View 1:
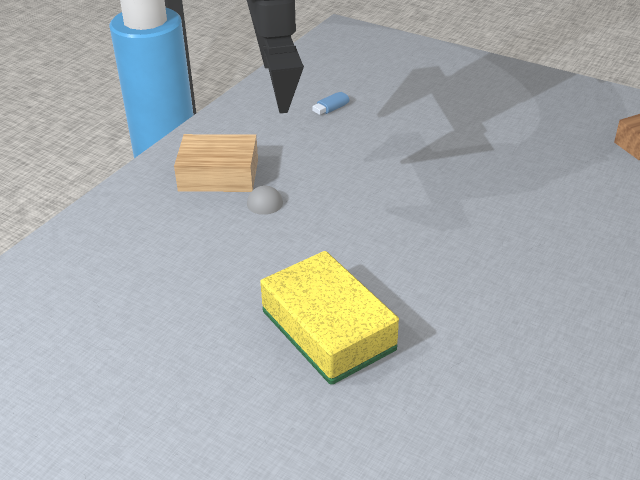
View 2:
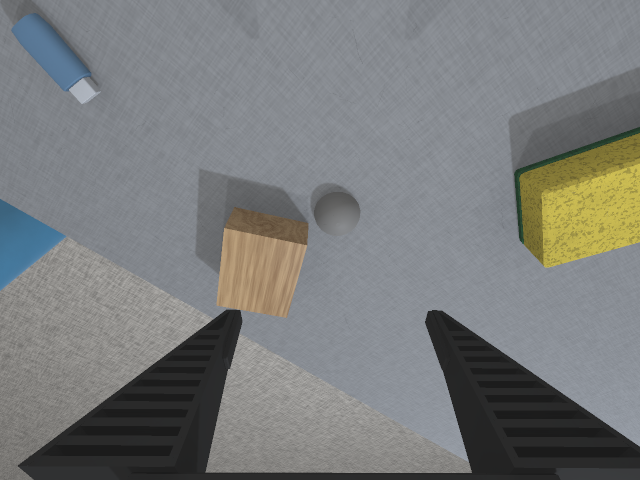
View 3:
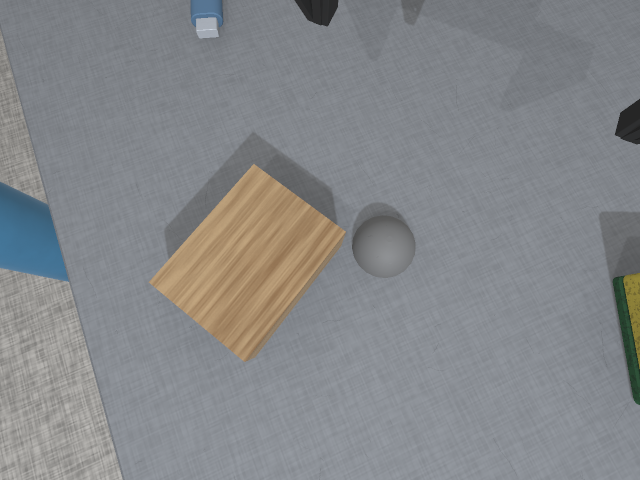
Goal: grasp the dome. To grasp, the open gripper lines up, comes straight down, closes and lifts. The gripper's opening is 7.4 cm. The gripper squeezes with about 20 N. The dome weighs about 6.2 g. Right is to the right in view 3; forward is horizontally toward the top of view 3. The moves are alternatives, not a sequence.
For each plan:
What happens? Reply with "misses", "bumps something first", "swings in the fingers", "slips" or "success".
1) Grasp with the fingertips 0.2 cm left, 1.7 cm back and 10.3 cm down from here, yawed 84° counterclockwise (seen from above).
slips
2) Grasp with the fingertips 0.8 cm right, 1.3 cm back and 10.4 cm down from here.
slips
